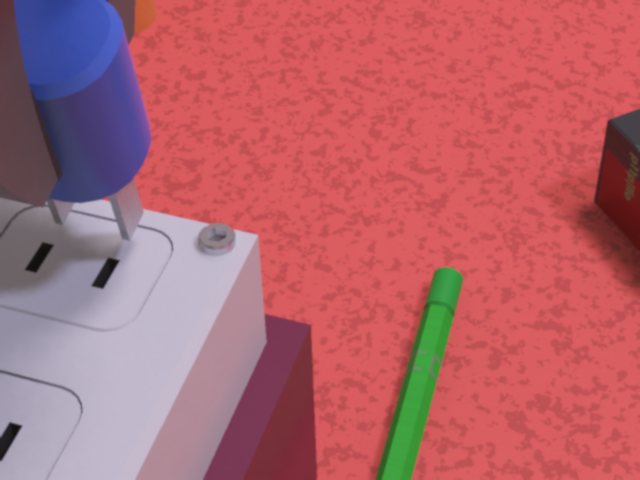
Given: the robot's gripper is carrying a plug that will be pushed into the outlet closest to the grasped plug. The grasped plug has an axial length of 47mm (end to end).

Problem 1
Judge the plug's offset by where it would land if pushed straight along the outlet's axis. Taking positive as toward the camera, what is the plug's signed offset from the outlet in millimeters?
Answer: -5 mm
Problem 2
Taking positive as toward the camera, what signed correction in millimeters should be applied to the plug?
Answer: +5 mm
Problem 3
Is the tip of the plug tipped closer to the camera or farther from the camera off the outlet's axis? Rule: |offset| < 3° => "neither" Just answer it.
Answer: farther
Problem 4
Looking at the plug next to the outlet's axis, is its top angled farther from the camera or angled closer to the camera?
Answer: closer
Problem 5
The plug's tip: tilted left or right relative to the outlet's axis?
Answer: right
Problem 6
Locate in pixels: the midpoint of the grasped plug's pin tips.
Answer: (100, 219)
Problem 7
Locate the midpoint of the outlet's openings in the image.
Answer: (72, 265)
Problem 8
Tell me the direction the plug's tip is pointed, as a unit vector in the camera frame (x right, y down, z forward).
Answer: [0.07, 0.56, 0.82]
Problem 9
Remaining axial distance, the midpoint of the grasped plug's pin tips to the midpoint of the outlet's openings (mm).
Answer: 5 mm
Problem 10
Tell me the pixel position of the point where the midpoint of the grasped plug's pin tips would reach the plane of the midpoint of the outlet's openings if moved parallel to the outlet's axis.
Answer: (104, 239)
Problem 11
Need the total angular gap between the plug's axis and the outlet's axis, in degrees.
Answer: 10°
